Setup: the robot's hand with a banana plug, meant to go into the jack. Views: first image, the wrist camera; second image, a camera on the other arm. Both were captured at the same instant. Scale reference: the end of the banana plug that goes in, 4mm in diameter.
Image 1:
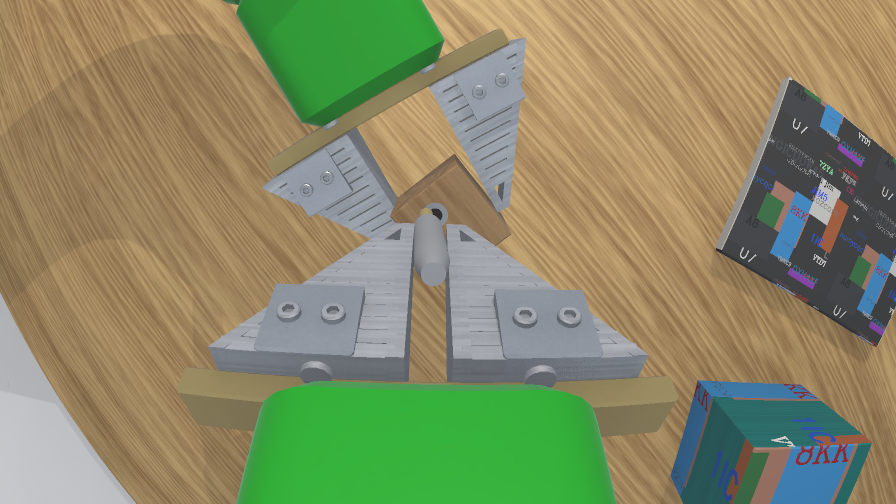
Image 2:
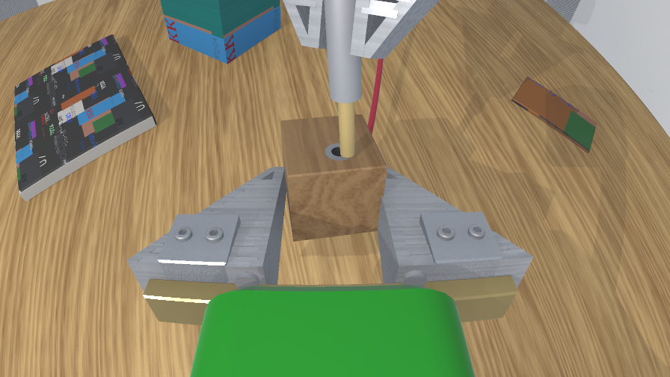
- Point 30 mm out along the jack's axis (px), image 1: (433, 246)
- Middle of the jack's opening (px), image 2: (339, 151)
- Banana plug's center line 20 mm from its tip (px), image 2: (345, 88)
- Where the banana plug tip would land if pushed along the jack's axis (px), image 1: (426, 213)
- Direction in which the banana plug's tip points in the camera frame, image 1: [-0.07, -0.29, 0.95]
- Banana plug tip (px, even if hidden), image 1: (426, 213)
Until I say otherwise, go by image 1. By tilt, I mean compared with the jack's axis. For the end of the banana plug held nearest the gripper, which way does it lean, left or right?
right
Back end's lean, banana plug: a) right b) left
a
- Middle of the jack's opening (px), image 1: (435, 215)
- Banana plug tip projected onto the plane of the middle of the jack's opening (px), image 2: (347, 155)
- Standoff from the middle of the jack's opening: 0.2 mm
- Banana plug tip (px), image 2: (347, 154)
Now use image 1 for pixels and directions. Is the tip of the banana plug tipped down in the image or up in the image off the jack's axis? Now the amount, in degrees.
2° down
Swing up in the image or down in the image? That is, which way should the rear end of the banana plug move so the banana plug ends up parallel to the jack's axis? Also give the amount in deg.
2° down
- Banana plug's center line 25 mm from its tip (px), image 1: (428, 234)
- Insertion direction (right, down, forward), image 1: [-0.02, -0.33, 0.94]
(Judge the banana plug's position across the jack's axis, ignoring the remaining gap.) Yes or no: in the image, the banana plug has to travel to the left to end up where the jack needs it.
No
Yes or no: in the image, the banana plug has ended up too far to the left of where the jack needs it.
Yes
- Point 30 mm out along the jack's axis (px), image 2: (343, 47)
